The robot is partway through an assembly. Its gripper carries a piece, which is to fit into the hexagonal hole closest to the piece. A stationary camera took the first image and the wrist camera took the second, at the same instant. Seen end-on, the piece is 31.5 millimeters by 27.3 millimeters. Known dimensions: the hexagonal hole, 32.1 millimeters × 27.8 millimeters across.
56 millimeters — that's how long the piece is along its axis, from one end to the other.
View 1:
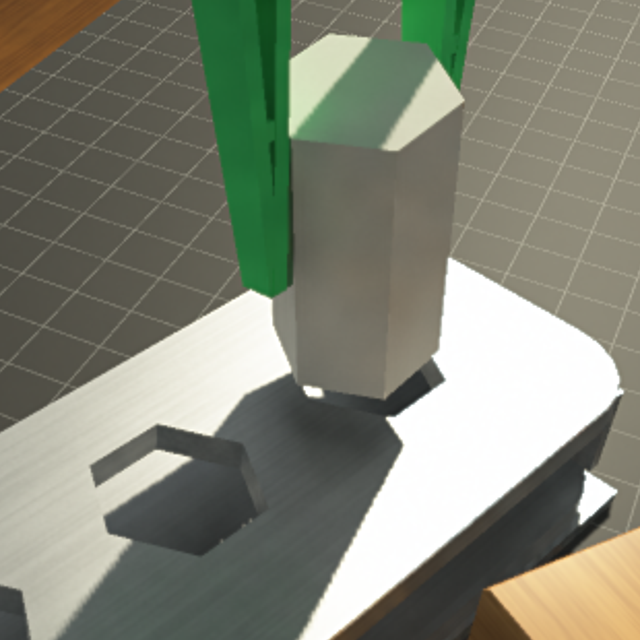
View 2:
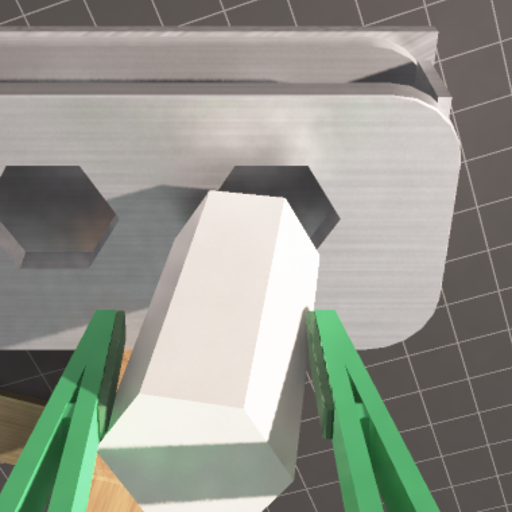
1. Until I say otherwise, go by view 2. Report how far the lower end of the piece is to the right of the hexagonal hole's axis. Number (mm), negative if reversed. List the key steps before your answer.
Leading end at (246, 247), hexagonal hole at (269, 219)
Gap along the axis ≈ 9.8 mm
Pushed straight in, it lands at (244, 221)
Its miss has a component of 25.1 px to the left
Scale that way ≈ 4.43 px/mm
Offset = 25.1 / 4.43 = 5.7 mm
Answer: -5.7
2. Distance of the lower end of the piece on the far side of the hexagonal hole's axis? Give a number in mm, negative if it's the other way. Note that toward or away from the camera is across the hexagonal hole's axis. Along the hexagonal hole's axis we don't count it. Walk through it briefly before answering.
View 2: leading end at (246, 247), hexagonal hole at (269, 219)
View 1: leading end at (354, 337), hexagonal hole at (364, 362)
Let g be the gap along the axis, d the offset away from view 2's camera, and s the offset to the right in view 2
s ≈ -5.7 mm
In view 2 it looks 5.5 mm out along the axis: 0.57 g + 0.82 d + 0.02 s = 5.5
In view 1 it looks 4.3 mm out along the axis: 0.77 g - 0.3 d + 0.56 s = 4.3
Solving: g = 9.8 mm, d = 0.1 mm
Answer: 0.1
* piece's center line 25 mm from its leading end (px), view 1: (357, 238)
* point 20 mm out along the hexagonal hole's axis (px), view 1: (379, 280)
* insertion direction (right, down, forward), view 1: [-0.05, 0.77, 0.64]
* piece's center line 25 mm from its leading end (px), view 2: (226, 327)
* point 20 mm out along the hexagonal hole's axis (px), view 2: (275, 275)
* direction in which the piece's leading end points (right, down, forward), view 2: [0.18, -0.45, 0.87]
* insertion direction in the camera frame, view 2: [0.00, -0.45, 0.89]
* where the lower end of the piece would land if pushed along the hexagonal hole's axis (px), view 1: (348, 377)
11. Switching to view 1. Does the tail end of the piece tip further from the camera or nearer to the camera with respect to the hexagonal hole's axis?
nearer
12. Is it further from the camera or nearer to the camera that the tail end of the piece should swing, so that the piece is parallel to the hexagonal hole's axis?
further
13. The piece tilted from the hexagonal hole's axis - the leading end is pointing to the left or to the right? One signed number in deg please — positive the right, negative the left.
5
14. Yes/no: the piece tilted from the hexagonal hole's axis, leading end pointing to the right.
yes
